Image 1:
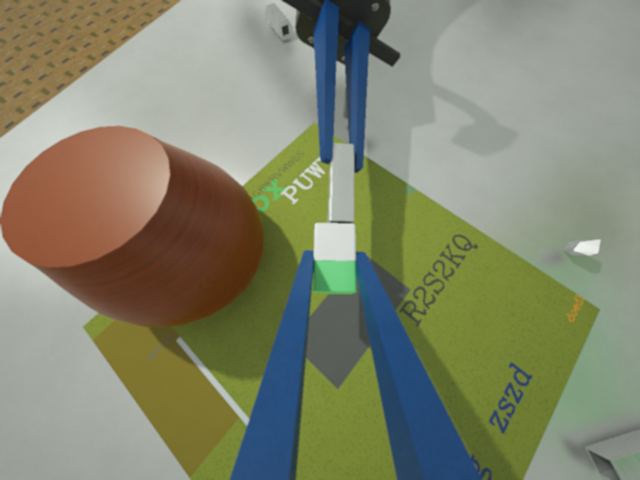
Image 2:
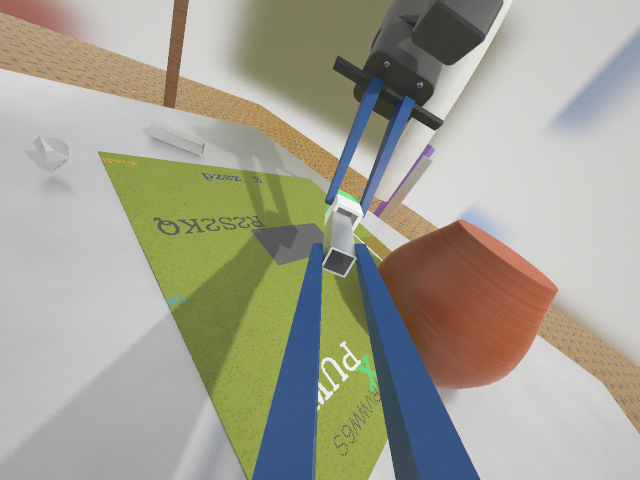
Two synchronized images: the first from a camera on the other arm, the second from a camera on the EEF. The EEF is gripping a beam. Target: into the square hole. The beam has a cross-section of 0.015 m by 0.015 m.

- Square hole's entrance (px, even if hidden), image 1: (333, 229)
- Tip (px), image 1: (340, 224)
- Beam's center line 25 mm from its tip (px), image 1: (340, 189)
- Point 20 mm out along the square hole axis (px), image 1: (333, 200)
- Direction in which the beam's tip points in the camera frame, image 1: [-0.04, 0.96, -0.28]
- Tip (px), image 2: (337, 222)
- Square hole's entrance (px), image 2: (343, 220)
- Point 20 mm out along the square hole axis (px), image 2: (344, 232)
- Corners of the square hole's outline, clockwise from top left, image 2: (338, 206), (358, 216), (347, 233), (328, 225)
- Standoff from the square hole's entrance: 4.1 mm
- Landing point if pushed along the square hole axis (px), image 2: (337, 220)
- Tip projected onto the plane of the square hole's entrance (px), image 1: (340, 231)
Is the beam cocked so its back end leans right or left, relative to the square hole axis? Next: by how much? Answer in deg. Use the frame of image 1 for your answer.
1 deg right
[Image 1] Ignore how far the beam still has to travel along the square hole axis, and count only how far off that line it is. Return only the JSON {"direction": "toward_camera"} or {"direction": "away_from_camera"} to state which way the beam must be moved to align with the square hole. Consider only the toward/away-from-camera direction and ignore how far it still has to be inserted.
{"direction": "toward_camera"}
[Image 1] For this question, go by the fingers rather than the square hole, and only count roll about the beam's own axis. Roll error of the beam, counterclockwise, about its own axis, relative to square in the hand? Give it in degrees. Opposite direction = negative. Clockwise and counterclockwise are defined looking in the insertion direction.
-24
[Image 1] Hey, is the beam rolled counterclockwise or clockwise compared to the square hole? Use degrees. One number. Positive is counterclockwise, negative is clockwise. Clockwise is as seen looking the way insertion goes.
2
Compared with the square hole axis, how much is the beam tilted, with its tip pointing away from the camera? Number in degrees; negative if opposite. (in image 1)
0
